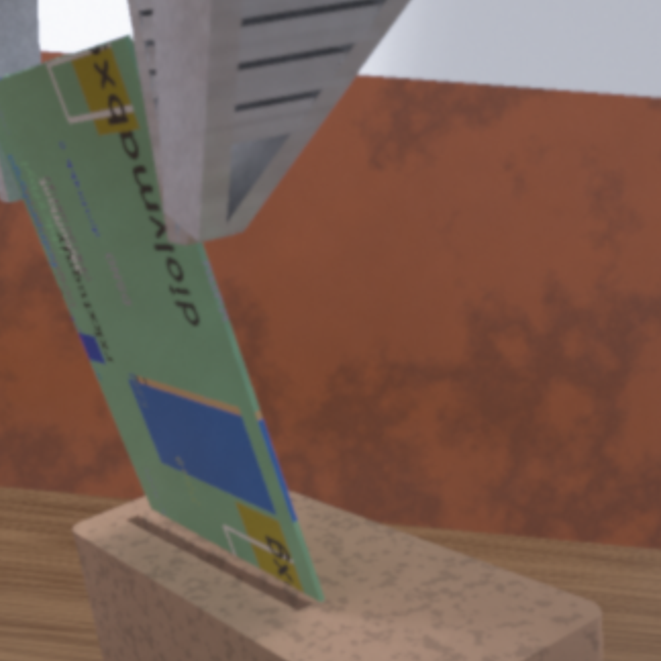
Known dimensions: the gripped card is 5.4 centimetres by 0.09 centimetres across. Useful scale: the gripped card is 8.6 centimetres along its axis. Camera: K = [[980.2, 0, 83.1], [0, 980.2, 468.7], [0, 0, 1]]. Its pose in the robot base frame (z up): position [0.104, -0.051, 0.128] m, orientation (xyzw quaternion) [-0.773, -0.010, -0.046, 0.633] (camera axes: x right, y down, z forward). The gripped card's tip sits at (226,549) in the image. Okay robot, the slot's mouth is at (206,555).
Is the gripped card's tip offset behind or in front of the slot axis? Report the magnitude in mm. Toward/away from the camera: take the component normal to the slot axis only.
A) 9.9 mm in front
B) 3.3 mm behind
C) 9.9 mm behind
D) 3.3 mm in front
D
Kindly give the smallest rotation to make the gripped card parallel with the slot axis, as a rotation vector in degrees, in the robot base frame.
[-5, 10, 0]
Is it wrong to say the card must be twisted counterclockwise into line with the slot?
No
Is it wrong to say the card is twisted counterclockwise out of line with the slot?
Yes
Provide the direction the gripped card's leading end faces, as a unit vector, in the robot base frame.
[0.45, 0.21, -0.87]
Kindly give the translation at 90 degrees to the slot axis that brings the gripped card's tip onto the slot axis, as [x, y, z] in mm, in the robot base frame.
[-3.4, 3.7, -0.5]
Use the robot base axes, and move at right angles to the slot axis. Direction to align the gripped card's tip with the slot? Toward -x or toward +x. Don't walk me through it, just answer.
-x
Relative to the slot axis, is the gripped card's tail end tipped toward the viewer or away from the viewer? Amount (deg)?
Toward, 6 degrees
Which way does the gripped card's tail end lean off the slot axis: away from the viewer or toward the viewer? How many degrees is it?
Toward, 6 degrees
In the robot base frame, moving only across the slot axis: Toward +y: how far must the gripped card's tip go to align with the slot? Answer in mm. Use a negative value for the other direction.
3.7
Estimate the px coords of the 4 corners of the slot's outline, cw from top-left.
(125,519), (136,514), (311,603), (298,609)
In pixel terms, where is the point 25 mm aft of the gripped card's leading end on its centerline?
(180,428)
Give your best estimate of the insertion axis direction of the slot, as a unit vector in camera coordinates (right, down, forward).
[0.21, 0.92, 0.33]
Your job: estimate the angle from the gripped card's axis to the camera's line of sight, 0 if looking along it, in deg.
59 degrees
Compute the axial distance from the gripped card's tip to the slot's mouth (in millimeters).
2.2 mm
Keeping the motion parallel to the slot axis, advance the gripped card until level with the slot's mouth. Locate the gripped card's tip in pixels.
(228,560)
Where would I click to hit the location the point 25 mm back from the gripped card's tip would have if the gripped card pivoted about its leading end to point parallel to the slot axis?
(203,417)
